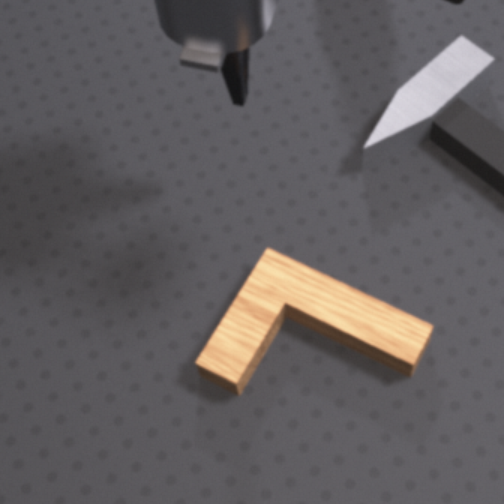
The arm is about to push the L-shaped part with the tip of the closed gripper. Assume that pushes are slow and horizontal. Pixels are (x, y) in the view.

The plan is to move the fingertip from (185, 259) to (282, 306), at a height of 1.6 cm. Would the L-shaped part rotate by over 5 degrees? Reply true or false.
false
